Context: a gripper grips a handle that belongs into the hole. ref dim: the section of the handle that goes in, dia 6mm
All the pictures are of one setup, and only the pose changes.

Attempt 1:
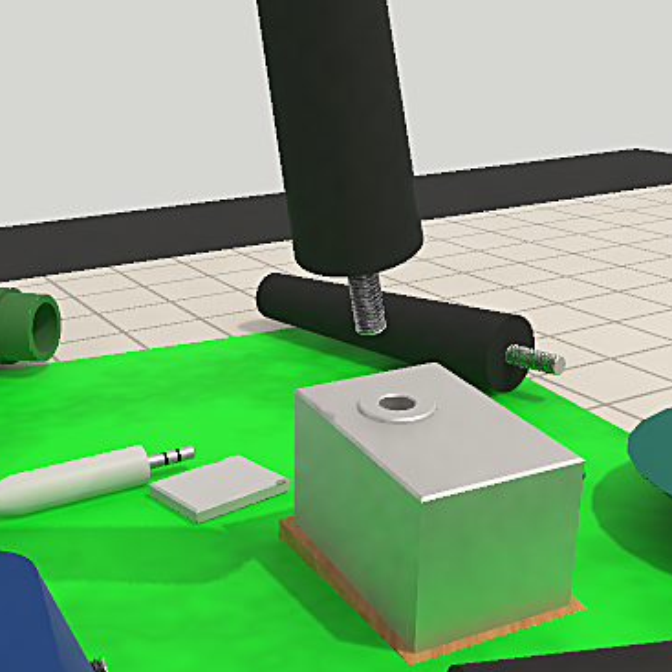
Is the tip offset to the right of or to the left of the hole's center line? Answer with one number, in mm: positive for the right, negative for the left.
-5.5
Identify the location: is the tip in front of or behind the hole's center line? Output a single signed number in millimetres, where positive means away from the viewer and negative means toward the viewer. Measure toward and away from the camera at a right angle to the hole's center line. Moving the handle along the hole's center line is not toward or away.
-9.2
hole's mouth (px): (396, 402)
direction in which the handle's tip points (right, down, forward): [0.15, 0.85, 0.50]

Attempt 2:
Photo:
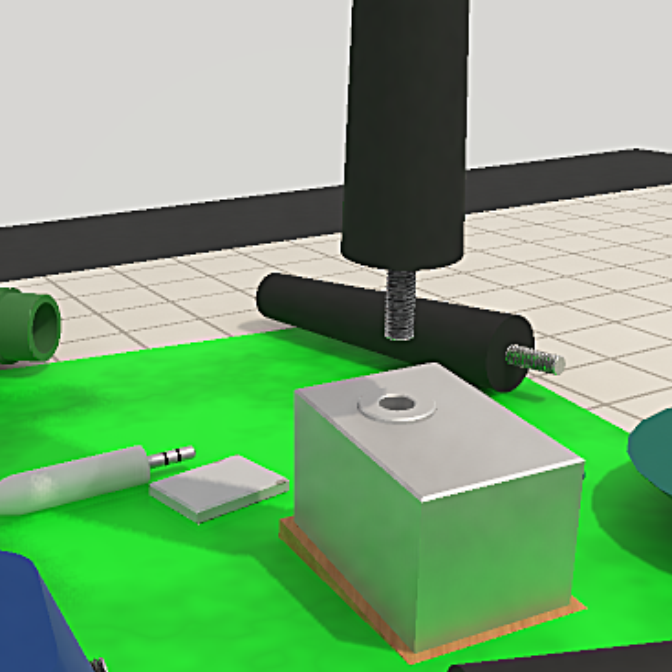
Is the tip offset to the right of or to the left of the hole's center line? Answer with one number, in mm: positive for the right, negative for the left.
0.0
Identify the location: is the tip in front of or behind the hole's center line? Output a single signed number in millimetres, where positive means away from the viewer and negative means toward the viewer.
0.0
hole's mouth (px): (396, 402)
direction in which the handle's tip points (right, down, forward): [-0.01, 0.93, 0.36]

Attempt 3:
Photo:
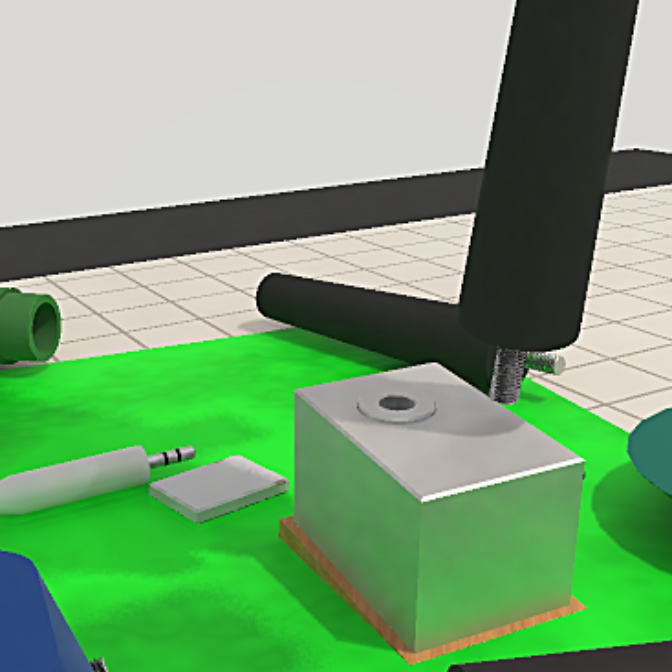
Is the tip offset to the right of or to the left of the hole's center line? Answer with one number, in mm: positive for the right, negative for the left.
21.3
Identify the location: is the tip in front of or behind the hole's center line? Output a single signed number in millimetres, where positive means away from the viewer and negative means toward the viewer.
-0.1
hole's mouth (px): (396, 402)
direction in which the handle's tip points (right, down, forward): [-0.08, 0.87, 0.48]

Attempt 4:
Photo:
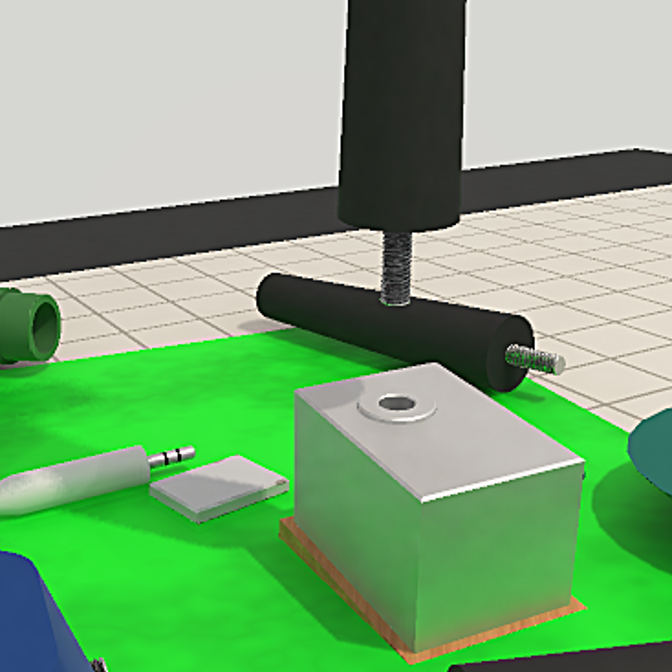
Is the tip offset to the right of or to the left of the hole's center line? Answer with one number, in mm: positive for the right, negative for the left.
-1.0
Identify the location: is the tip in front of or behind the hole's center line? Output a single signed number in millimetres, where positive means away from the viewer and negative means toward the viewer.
1.4
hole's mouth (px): (396, 402)
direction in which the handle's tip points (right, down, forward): [-0.01, 0.93, 0.36]

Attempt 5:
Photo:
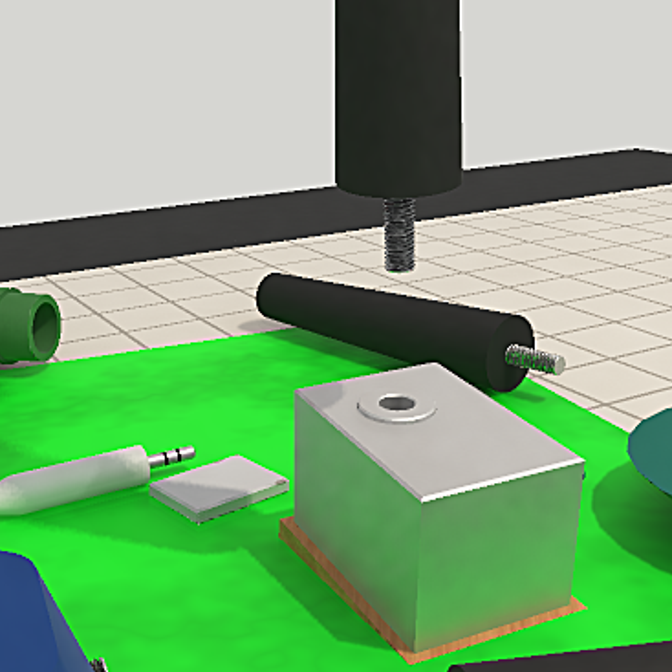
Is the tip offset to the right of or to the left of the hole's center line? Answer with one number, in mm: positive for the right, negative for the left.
-0.3
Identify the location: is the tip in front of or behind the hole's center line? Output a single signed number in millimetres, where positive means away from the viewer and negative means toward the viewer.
-1.5
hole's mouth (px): (396, 402)
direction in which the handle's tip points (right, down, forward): [0.04, 0.92, 0.39]

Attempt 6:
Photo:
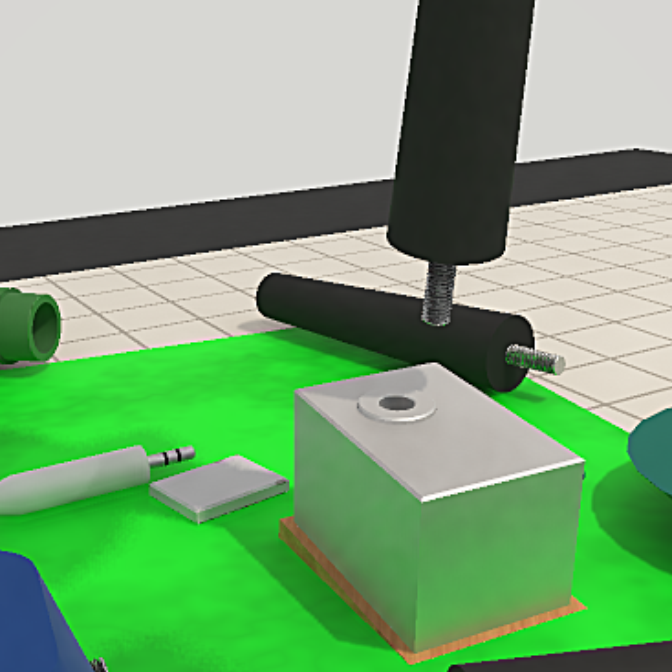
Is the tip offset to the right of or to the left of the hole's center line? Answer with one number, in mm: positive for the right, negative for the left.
7.2
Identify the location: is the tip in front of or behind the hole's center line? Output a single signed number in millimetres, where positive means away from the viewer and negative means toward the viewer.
9.9
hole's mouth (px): (396, 402)
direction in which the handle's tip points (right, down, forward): [-0.07, 0.89, 0.45]

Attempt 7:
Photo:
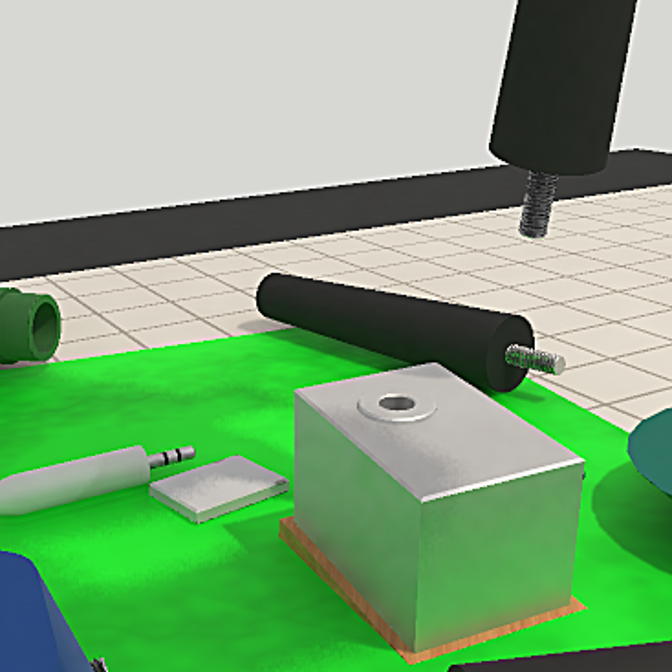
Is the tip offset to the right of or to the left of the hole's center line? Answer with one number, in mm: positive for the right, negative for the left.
25.6
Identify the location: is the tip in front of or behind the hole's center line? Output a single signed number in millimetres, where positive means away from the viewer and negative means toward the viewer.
22.1
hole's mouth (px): (396, 402)
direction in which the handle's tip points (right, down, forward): [-0.08, 0.87, 0.48]

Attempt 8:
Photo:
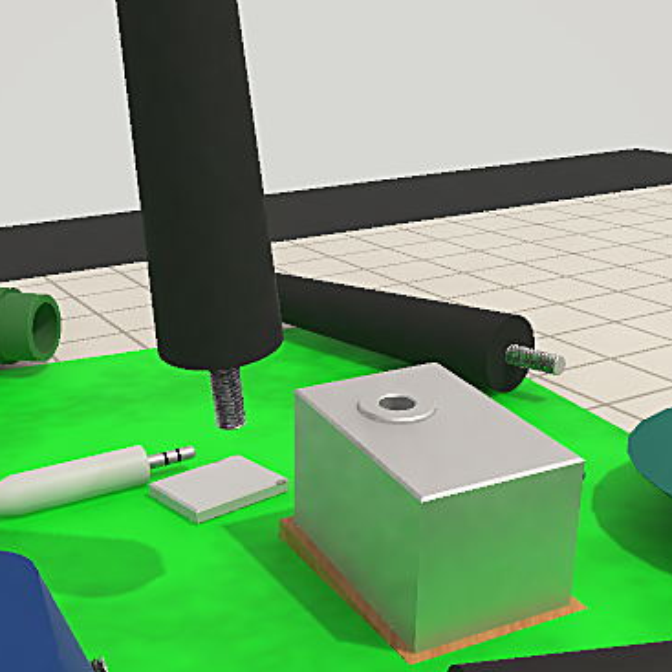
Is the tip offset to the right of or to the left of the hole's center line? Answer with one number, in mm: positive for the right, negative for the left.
-32.8
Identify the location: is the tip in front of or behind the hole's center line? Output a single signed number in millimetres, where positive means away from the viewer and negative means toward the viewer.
-11.3
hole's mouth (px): (396, 402)
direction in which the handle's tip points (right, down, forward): [0.08, 0.91, 0.41]
